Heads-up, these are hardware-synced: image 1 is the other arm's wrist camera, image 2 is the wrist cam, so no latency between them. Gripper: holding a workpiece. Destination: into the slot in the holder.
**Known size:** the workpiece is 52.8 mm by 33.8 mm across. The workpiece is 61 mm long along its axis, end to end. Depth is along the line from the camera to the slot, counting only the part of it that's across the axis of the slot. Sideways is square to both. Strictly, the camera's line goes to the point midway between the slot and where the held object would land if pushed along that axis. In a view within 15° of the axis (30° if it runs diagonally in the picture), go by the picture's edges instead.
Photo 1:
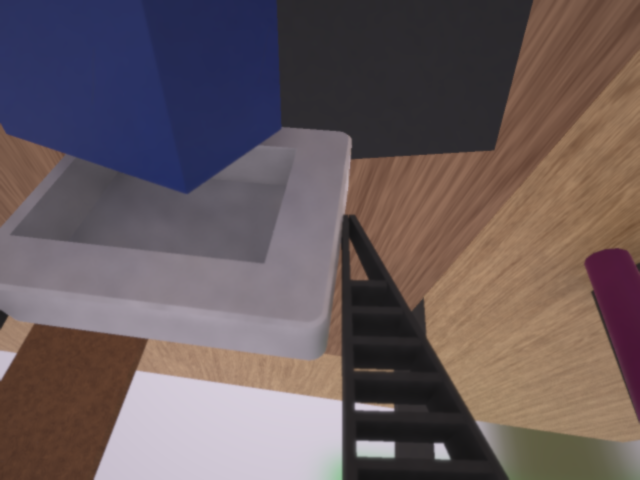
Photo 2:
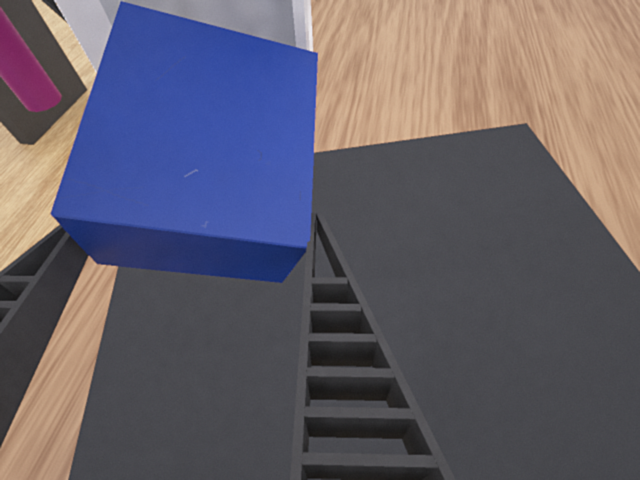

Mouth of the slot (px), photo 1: [167, 187]
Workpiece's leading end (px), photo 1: [149, 132]
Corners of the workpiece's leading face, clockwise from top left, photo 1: [7, 135], [125, 93], [281, 130], [187, 195]
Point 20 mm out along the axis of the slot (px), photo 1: [134, 113]
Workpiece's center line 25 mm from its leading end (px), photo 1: [115, 10]
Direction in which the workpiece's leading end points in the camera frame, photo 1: [-0.03, 0.77, 0.64]
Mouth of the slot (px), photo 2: [203, 30]
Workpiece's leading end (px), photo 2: [223, 73]
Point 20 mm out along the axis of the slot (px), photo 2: [189, 67]
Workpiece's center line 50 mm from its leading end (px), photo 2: [199, 216]
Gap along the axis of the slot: 8.6 mm
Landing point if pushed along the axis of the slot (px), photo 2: [227, 58]
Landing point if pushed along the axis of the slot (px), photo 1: [161, 161]

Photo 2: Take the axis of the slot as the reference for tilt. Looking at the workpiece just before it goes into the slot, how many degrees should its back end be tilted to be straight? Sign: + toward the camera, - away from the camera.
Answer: +10°

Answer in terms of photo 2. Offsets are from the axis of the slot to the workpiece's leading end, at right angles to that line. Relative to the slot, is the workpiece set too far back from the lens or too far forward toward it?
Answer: Too far back from the lens, 5.0 mm.

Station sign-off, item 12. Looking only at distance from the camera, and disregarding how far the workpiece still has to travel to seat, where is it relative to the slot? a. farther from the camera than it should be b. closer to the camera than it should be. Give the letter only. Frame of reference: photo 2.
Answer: a

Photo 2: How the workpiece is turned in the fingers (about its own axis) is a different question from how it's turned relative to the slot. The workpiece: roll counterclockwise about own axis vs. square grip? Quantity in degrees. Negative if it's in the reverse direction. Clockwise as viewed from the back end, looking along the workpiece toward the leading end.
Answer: -18

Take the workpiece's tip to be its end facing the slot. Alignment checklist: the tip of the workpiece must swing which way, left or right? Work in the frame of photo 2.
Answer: right

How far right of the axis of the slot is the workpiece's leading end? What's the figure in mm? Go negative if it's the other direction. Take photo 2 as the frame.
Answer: 9.3

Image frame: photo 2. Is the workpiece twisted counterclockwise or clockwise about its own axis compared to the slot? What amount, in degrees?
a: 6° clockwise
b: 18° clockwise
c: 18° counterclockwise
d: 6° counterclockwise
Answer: b

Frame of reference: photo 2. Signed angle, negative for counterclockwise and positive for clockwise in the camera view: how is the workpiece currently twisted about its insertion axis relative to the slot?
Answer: 18°

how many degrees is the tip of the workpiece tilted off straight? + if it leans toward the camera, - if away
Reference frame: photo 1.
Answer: +9°
